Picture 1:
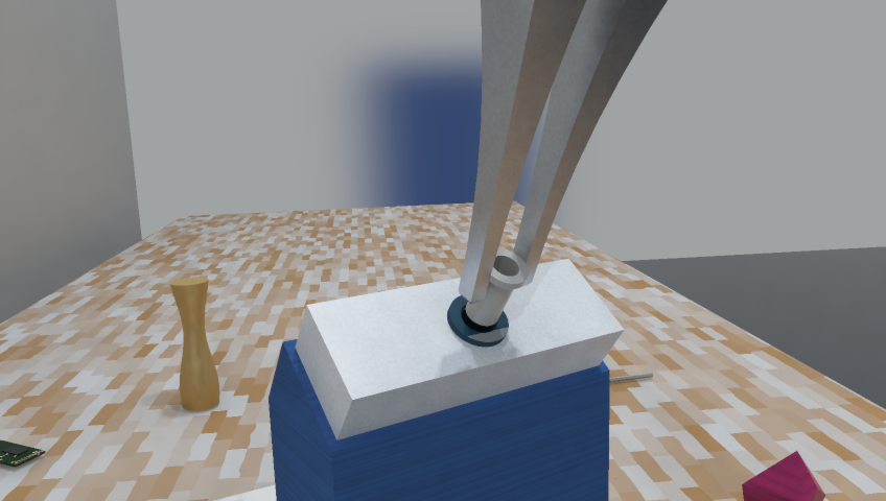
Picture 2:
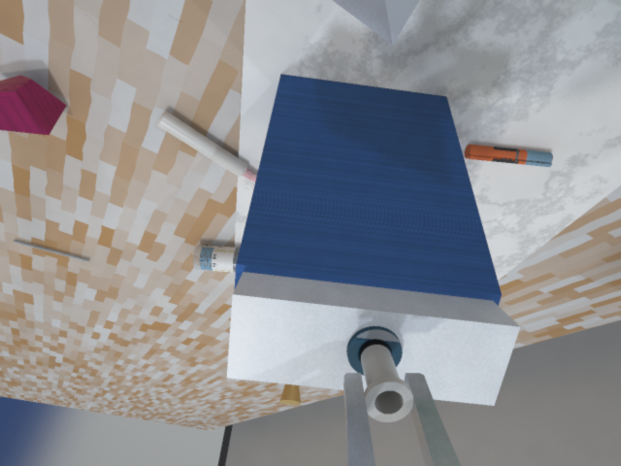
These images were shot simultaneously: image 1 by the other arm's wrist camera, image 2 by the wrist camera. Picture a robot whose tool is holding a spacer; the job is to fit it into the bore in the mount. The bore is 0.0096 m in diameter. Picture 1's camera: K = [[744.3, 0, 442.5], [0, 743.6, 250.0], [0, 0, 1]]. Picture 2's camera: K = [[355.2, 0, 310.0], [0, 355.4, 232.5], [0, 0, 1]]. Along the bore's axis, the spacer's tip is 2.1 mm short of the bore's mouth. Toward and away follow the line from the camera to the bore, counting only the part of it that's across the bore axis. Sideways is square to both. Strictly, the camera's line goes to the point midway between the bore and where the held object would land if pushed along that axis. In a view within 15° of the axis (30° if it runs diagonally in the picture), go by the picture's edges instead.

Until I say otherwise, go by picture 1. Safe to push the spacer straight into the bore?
Yes. It's lined up and straight, so push it straight in.
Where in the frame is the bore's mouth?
(479, 317)
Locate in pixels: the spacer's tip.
(482, 312)
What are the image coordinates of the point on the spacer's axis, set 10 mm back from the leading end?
(494, 287)
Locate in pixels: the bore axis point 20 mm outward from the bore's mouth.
(505, 266)
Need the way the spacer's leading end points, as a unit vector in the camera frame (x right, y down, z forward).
[-0.30, 0.70, 0.64]
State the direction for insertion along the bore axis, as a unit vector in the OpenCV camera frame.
[-0.30, 0.71, 0.64]
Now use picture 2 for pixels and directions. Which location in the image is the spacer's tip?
(376, 357)
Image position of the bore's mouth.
(374, 353)
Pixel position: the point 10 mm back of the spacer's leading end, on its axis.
(382, 380)
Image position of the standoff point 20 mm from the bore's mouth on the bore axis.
(388, 401)
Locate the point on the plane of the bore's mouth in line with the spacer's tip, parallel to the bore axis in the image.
(374, 353)
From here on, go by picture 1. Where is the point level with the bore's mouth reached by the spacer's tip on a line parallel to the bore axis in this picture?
(479, 317)
